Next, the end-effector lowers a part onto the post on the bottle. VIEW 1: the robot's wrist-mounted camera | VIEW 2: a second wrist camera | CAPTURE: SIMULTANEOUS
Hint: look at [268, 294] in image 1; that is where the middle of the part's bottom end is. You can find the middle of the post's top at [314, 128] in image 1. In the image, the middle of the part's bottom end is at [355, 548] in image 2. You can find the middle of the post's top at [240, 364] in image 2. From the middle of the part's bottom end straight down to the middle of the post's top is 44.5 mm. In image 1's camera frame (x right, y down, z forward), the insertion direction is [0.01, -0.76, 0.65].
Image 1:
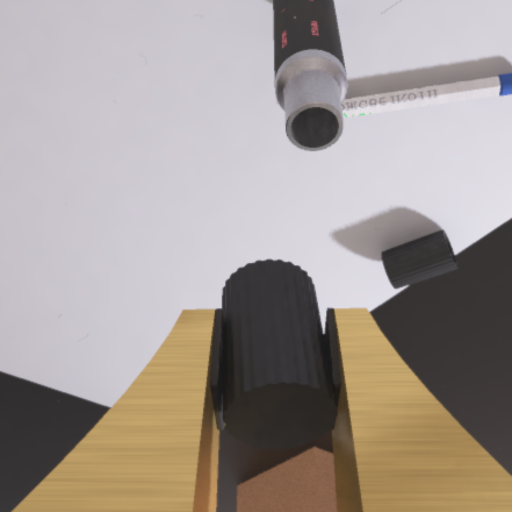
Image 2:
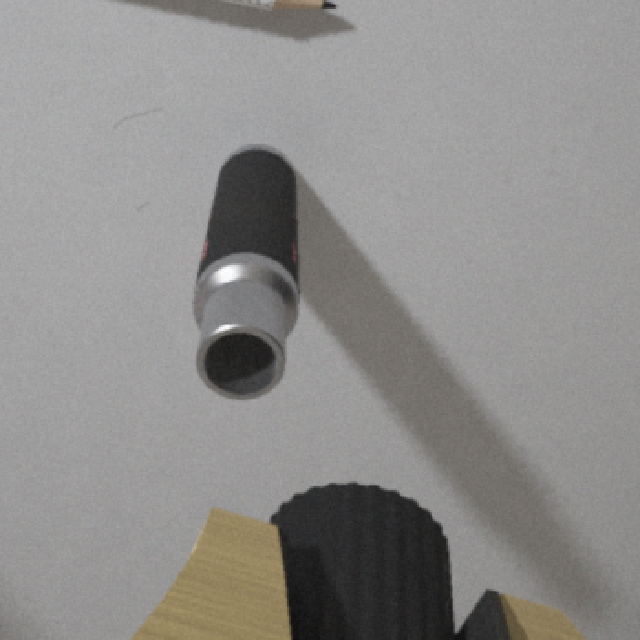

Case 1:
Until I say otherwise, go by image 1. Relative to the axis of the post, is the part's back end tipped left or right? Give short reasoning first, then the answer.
Leading end at [268, 294]
30 mm back along its center line: [279, 410]
If it were straight, that would be at [269, 421]
The difference has a component of 12.0 px right
At about 5.5 px/mm, that's 12.0 / 5.5 = 2.2 mm
Its back end leans asin(2.2 / 30) = 4° that way, so its leading end points left
Final answer: right

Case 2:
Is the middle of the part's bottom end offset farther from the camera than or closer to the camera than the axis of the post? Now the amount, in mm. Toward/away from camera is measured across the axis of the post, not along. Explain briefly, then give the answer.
Image 1: leading end at [268, 294], post at [314, 128]
Image 2: leading end at [355, 548], post at [240, 364]
Let g be the gap along the axis, d the offset away from image 1's camera, and s the offset to the right in image 1
s ≈ -12.6 mm
In image 1 it looks 33.6 mm out along the axis: 0.58 g + 0.82 d + 0.06 s = 33.6
In image 2 it looks 18.8 mm out along the axis: 0.57 g - 0.81 d - 0.17 s = 18.8
Solving: g = 44.3 mm, d = 10.6 mm
Final answer: farther, 10.6 mm

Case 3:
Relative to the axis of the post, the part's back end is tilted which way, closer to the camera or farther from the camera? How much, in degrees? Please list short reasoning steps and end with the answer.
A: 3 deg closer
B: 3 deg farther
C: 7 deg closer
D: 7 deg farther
If it were straight, the part would be seen about 51° from end-on
It's seen about 44° from end-on
Its back end leans 51 - 44 = 7° closer to the camera, so its leading end points farther from the camera
Final answer: C

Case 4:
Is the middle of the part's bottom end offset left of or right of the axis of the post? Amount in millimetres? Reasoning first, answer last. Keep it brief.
Leading end at [268, 294], post at [314, 128]
Gap along the axis ≈ 44.5 mm
Pushed straight on, it lands at [267, 164]
Its miss has a component of 48.5 px left
Scale that way ≈ 3.86 px/mm
Offset = 48.5 / 3.86 = 12.6 mm
Final answer: left, 12.6 mm

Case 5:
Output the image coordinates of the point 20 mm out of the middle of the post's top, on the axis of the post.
[319, 179]

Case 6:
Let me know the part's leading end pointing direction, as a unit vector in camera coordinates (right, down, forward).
[-0.05, -0.67, 0.74]

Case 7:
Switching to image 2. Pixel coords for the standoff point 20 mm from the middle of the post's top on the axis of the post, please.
[233, 445]

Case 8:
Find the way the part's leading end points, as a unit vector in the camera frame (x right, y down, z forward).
[0.12, -0.47, 0.87]

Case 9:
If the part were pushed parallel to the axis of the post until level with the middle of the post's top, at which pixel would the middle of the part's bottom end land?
[334, 331]

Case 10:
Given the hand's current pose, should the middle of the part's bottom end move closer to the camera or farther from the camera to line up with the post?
farther

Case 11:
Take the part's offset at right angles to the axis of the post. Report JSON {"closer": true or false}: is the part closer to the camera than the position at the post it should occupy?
{"closer": true}
